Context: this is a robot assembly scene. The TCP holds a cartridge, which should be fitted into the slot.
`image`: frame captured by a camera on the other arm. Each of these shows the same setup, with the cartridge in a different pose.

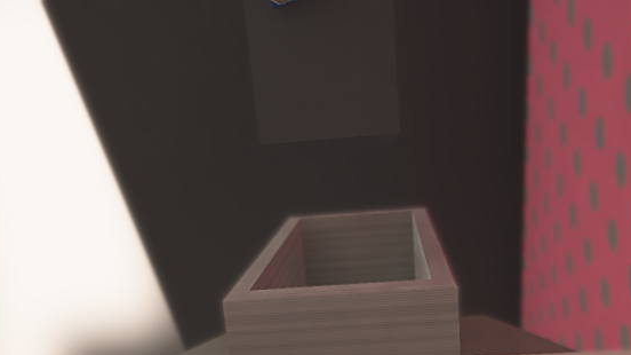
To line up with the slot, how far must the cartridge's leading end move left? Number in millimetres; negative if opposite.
0.0

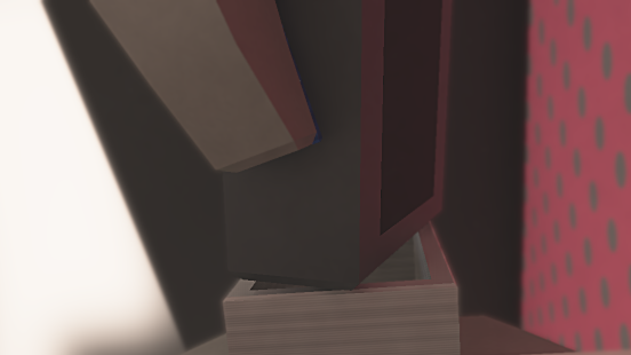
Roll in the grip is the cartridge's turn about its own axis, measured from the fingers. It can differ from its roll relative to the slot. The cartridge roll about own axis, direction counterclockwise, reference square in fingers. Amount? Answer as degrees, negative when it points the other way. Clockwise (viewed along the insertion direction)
-0.3
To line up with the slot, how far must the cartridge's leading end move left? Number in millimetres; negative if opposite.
+0.8

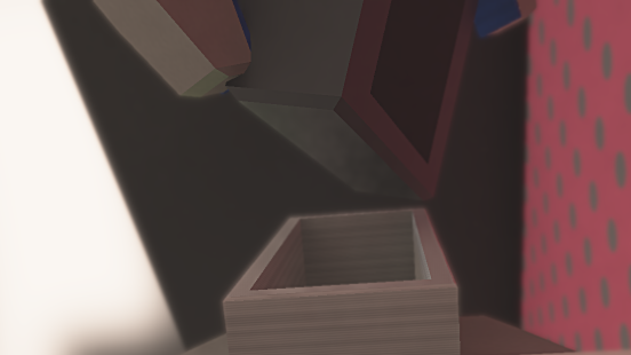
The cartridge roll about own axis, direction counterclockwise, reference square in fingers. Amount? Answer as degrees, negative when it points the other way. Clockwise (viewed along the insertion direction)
+21.1
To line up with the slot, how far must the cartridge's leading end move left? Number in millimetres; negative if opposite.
+0.5

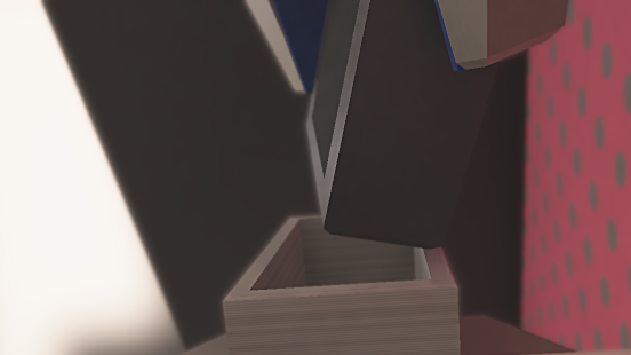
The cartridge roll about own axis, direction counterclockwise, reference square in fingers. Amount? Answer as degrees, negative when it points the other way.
-11.4
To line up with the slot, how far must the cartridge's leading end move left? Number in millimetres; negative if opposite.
+2.5
